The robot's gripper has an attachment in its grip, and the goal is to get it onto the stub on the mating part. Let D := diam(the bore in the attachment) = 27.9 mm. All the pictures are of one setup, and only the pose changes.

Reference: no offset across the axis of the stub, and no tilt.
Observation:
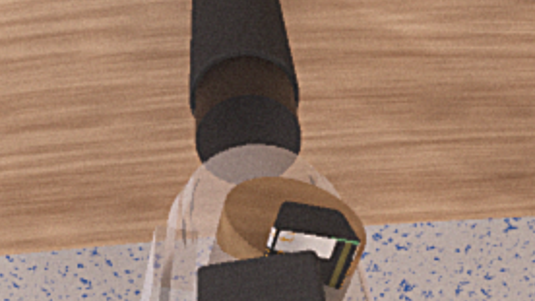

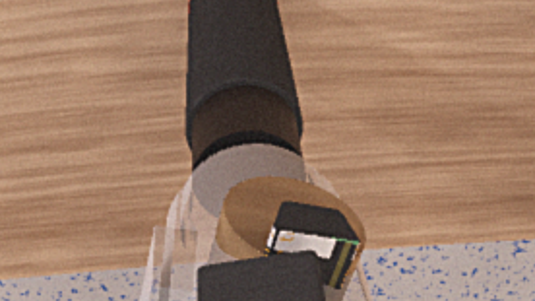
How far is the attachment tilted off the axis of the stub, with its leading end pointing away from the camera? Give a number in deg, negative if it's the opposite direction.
0
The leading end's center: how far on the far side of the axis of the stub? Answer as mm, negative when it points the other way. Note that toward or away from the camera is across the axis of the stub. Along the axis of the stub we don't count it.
-0.3
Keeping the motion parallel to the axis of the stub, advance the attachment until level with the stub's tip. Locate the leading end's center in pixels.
[251, 178]
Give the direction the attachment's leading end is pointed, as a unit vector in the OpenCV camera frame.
[-0.08, -0.70, 0.71]

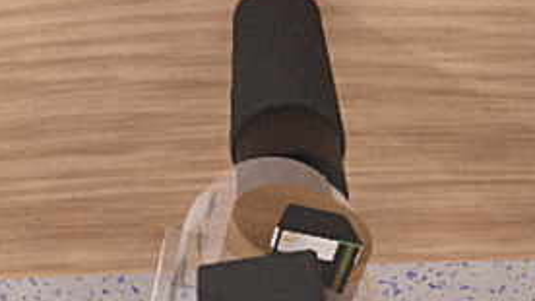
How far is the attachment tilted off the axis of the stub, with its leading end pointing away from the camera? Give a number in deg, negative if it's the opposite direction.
+3
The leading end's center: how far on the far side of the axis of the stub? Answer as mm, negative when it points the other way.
-2.3
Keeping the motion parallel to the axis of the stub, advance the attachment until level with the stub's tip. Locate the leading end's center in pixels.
[269, 193]
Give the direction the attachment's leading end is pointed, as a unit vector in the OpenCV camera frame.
[-0.01, -0.66, 0.75]

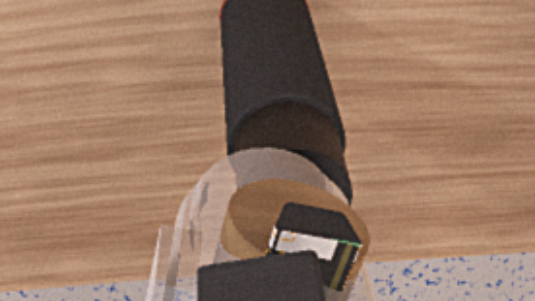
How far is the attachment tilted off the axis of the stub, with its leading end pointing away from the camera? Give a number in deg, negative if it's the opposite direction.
+1
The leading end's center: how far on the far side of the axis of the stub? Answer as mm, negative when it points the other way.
-1.9
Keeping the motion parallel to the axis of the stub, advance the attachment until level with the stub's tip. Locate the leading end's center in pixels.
[261, 195]
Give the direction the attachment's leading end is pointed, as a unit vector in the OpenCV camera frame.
[-0.04, -0.69, 0.72]

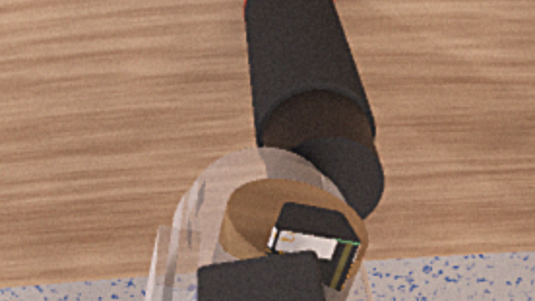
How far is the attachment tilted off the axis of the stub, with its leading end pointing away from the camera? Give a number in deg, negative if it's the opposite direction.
0
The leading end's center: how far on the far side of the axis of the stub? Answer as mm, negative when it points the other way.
+0.2
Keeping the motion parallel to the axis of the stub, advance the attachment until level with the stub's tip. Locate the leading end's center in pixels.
[259, 197]
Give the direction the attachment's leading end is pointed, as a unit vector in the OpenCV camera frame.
[-0.05, -0.69, 0.72]

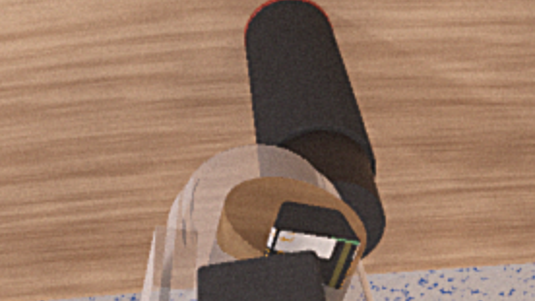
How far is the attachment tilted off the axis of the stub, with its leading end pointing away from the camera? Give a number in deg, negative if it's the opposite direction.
+1
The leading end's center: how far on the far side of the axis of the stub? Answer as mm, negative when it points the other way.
-12.7
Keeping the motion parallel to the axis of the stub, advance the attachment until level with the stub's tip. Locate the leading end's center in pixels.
[253, 194]
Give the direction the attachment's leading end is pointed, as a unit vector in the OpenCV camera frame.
[-0.07, -0.70, 0.71]

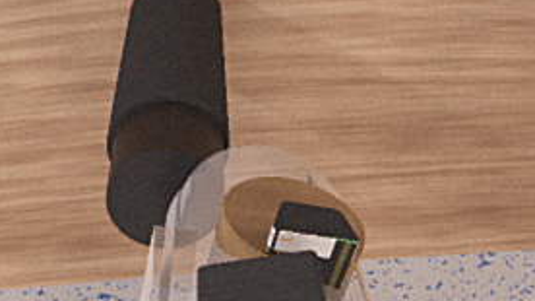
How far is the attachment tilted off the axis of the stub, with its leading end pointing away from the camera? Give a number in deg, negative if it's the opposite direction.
0
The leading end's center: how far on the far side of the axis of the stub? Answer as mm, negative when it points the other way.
+1.5
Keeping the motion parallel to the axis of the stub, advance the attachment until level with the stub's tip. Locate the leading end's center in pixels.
[252, 204]
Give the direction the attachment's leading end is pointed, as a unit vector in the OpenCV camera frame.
[-0.08, -0.70, 0.71]

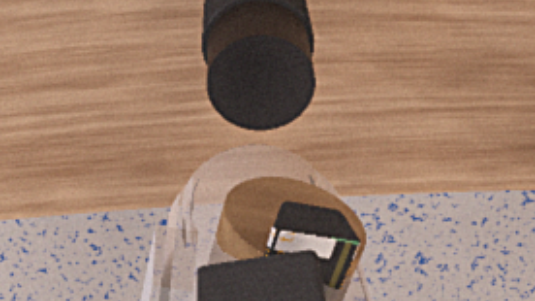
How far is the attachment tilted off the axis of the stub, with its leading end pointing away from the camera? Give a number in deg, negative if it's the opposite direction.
0
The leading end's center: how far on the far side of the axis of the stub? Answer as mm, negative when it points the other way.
+13.3
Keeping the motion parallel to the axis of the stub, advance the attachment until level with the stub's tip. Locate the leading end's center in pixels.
[251, 132]
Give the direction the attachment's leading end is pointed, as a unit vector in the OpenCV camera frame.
[-0.07, -0.70, 0.71]
